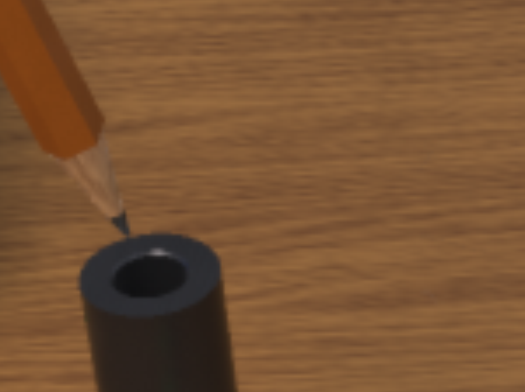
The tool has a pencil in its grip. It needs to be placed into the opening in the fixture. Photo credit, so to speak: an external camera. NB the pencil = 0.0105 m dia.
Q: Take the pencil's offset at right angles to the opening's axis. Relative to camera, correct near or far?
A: Far

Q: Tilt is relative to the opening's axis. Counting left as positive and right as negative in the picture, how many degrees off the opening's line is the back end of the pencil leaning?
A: 15°

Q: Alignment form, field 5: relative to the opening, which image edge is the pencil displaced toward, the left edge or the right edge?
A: Left edge

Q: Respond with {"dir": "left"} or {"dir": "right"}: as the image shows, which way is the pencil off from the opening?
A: {"dir": "left"}

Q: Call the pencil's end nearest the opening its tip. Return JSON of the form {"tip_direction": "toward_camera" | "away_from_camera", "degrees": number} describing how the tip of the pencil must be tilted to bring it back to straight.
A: {"tip_direction": "toward_camera", "degrees": 8}

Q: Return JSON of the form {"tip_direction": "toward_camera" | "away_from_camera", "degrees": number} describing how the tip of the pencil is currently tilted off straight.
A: {"tip_direction": "away_from_camera", "degrees": 8}

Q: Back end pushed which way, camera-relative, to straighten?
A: Away from the camera.
